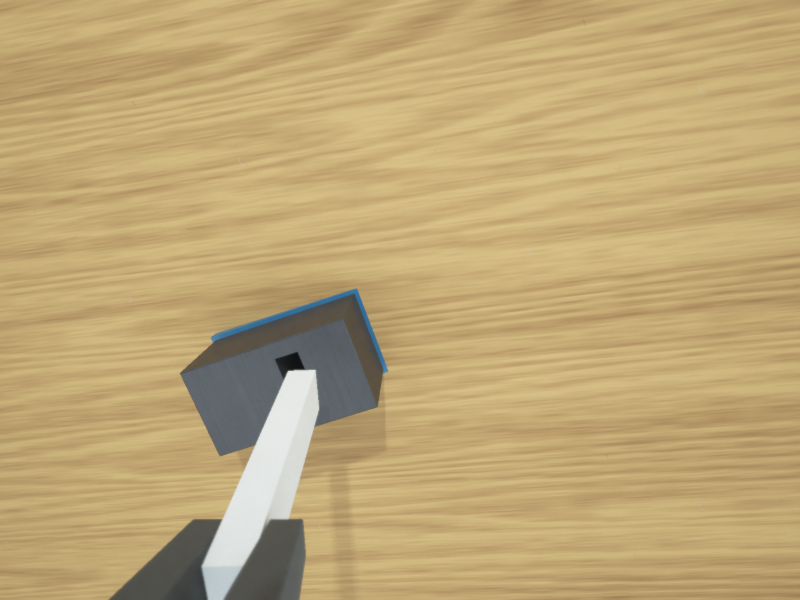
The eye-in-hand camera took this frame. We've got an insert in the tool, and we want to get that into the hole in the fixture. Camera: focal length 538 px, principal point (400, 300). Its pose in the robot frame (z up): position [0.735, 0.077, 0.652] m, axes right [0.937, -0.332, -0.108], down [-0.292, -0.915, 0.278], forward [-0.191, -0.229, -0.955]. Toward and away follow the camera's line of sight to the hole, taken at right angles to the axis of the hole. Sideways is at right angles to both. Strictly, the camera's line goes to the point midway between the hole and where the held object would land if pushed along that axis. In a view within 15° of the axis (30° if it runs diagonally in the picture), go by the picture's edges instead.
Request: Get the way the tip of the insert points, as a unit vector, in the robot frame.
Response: [-0.09, 0.07, -0.99]
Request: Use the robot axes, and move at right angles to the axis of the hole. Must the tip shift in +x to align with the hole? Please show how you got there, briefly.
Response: Move right ≈ -6.0 mm, along [0.67, -0.74, -0.06]
Move away from the camera ≈ 6.9 mm, along [-0.74, -0.67, 0.06]
x: -6.0 × 0.67 + 6.9 × -0.74 = -9.1 mm
Answer: no
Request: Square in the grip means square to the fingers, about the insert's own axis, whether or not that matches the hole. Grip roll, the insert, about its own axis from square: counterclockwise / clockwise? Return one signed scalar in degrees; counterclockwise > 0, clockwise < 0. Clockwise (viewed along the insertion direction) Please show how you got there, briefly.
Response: Across its tip, its midline runs from (290, 390) to (317, 389)
Square in the fingers, that would run from (290, 390) to (317, 389)
So it's rolled about 0°
Answer: 0
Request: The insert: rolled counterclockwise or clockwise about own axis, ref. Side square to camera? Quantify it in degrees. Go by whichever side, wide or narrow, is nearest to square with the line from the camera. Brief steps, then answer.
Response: Across its tip, its midline runs from (290, 390) to (317, 389)
Square to the camera, that would run from (291, 385) to (316, 394)
So it's rolled about 22° counterclockwise
Answer: counterclockwise, 22°
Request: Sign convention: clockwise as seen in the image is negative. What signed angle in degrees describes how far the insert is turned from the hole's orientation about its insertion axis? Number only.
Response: -17
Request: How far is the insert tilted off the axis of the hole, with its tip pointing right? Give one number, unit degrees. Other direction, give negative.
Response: -3
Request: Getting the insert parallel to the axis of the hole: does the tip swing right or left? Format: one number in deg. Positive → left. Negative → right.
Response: -3
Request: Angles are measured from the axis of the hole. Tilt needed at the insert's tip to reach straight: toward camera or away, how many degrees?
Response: Away, 3°
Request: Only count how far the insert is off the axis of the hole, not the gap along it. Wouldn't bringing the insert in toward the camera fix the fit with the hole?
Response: No
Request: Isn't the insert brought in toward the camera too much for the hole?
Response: Yes
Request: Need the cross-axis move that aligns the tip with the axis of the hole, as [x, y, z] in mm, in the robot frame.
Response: [-9.1, -0.2, 0.8]
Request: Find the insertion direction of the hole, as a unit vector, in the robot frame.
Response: [-0.09, 0.00, -1.00]
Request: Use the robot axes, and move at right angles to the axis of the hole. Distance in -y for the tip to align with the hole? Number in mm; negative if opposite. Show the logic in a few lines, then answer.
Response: Move right ≈ -6.0 mm, along [0.67, -0.74, -0.06]
Move away from the camera ≈ 6.9 mm, along [-0.74, -0.67, 0.06]
y: -6.0 × -0.74 + 6.9 × -0.67 = -0.2 mm
Answer: 0.2
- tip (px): (303, 390)
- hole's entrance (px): (293, 372)
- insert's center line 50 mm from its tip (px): (269, 488)
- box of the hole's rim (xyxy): [274, 351, 312, 393]
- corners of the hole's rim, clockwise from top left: (274, 359), (297, 351), (312, 386), (289, 393)
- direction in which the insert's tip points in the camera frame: [0.00, -0.32, 0.95]
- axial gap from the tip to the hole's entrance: 22.4 mm
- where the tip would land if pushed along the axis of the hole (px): (316, 365)
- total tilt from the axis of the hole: 4°
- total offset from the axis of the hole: 9.1 mm
